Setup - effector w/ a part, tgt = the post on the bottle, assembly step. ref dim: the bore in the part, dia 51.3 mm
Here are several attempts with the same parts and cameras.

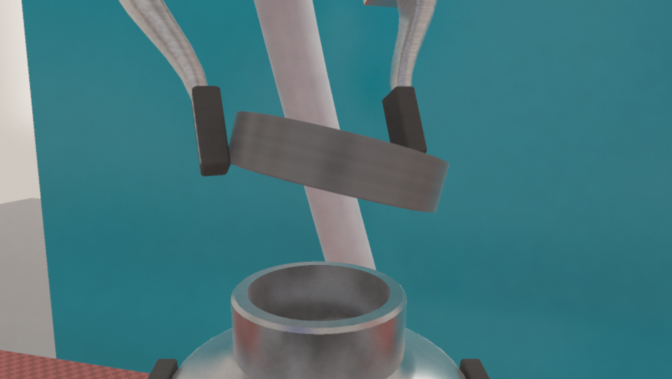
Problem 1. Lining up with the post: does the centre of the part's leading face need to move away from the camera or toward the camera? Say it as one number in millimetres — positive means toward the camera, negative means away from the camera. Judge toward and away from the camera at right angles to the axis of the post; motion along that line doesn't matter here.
-6.0

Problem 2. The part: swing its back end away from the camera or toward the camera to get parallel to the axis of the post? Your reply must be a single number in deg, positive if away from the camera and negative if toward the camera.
-5

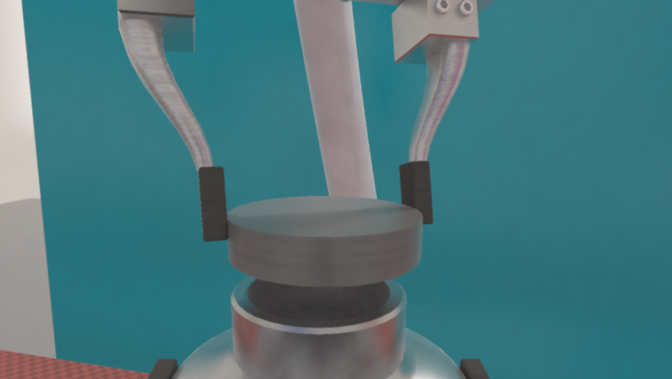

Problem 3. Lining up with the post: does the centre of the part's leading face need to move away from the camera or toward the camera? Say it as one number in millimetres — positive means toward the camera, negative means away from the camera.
2.2

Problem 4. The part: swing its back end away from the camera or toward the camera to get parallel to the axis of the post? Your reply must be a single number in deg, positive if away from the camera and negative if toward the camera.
0

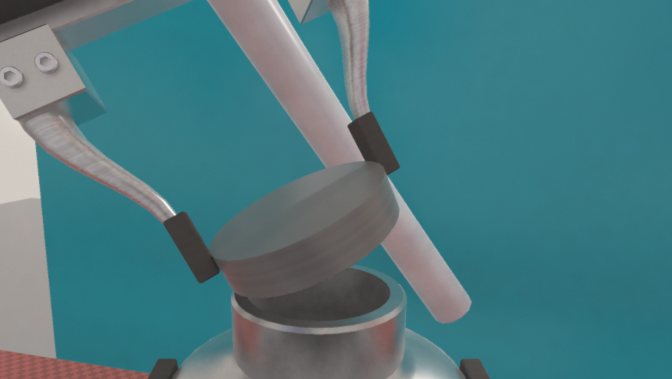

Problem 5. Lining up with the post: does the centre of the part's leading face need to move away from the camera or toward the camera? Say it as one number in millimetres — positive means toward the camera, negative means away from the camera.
5.9

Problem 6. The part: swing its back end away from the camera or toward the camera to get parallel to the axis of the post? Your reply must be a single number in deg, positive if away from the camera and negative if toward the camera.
9

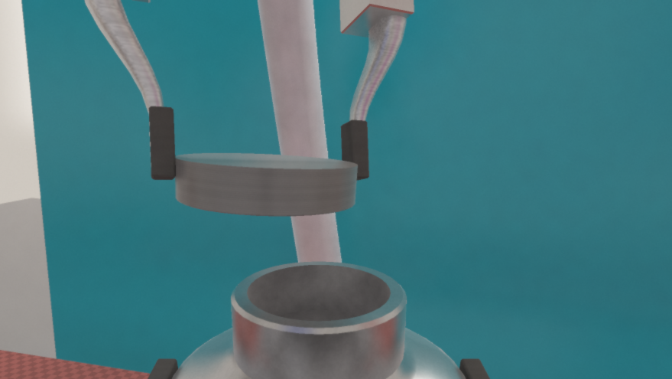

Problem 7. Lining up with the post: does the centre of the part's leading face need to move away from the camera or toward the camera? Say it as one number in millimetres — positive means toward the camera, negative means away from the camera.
15.7

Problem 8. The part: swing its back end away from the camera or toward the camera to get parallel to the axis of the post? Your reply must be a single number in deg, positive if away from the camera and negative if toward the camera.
0

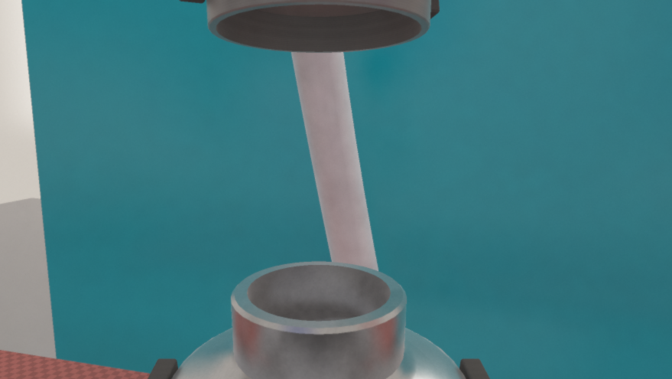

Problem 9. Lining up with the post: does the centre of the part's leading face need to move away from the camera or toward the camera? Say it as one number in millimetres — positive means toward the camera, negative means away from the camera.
0.0

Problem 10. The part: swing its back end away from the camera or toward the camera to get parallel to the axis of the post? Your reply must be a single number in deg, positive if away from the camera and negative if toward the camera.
0

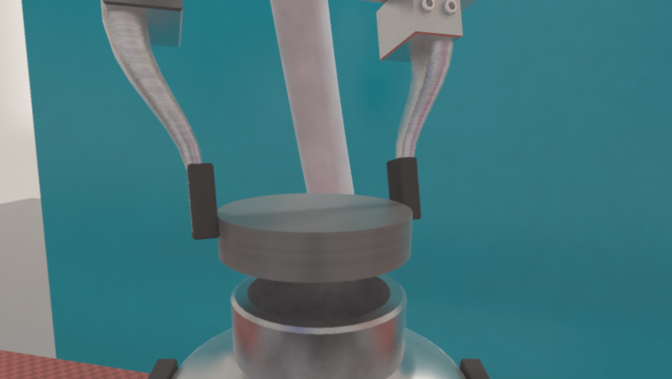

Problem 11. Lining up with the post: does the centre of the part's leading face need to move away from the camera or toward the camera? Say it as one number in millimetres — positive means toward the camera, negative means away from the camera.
2.2

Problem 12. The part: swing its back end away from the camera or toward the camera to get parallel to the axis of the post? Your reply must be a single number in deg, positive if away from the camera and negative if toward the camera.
0

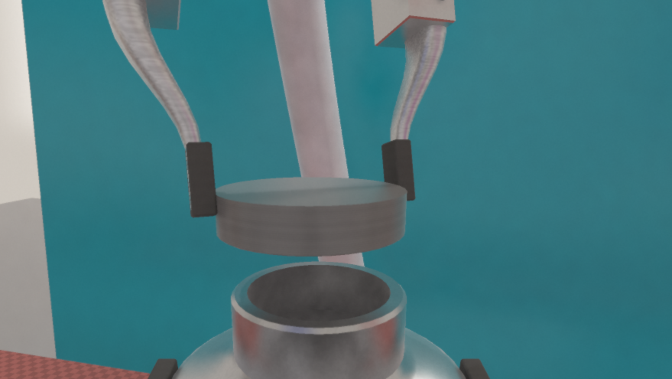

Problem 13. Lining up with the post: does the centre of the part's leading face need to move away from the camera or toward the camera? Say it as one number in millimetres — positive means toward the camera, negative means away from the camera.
5.9

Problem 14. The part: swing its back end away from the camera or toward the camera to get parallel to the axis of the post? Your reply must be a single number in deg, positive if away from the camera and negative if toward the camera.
0

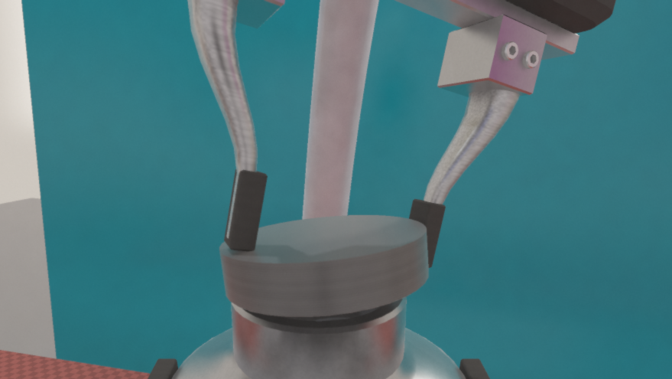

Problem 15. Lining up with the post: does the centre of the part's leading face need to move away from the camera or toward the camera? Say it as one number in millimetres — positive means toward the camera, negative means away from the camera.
-5.7

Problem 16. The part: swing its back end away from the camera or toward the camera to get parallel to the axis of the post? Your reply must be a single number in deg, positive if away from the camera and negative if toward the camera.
-3
